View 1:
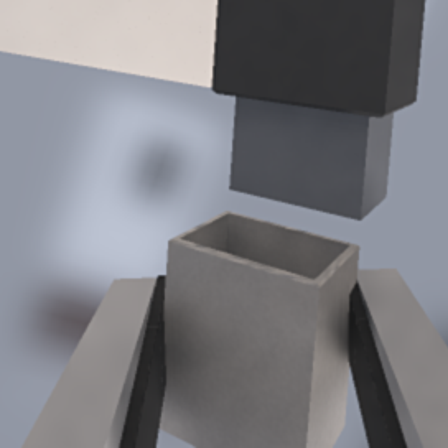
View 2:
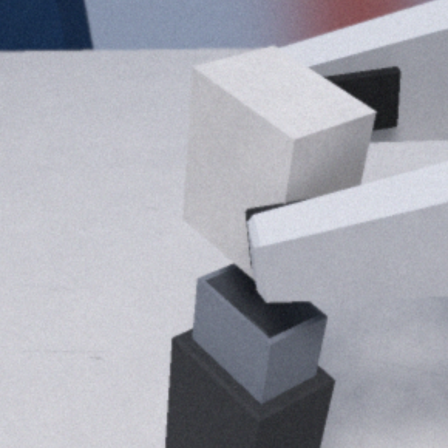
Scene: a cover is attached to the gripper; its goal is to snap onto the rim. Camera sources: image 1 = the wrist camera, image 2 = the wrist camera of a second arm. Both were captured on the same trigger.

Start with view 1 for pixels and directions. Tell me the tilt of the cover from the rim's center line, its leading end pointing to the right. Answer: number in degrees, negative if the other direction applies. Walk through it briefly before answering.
Leading end at (265, 241)
20 mm back along its center line: (256, 369)
If it were straight, that would be at (256, 369)
The difference has a component of 0.0 px to the left
At about 6.56 px/mm, that's 0.0 / 6.56 = 0.0 mm
Its tail end leans asin(0.0 / 20) = 0° that way
Answer: 0
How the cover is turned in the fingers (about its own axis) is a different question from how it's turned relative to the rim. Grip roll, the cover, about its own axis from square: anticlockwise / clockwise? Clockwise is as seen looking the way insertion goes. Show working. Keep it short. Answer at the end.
Across its leading end, its midline runs from (199, 223) to (341, 263)
Square in the fingers, that would run from (186, 236) to (345, 247)
So it's rolled about 29° anticlockwise
Answer: Anticlockwise
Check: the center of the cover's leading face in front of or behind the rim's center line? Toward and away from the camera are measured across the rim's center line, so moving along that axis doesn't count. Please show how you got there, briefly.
View 1: leading end at (265, 241), rim at (308, 193)
View 2: leading end at (262, 241), rim at (262, 297)
Let g be the gap along the axis, d the offset away from view 1's camera, and s the offset to the right in view 1
s ≈ -5.8 mm
In view 1 it looks 7.7 mm out along the axis: 0.96 g - 0.29 d - 0.01 s = 7.7
In view 2 it looks -1.2 mm across the axis (right is positive): -0.93 d + 0.37 s = -1.2
Solving: g = 7.7 mm, d = -1.0 mm
Answer: In front
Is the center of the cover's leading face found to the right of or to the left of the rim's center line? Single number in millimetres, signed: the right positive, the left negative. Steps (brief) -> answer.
Leading end at (265, 241), rim at (308, 193)
Gap along the axis ≈ 7.7 mm
Pushed straight on, it lands at (269, 191)
Its miss has a component of 39.0 px to the left
Scale that way ≈ 6.68 px/mm
Offset = 39.0 / 6.68 = 5.8 mm
Answer: -5.8
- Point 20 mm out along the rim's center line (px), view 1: (298, 322)
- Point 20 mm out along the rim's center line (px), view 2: (275, 202)
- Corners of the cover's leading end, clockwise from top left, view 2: (182, 220), (255, 193), (344, 262), (270, 295)
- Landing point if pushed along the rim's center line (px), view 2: (258, 275)
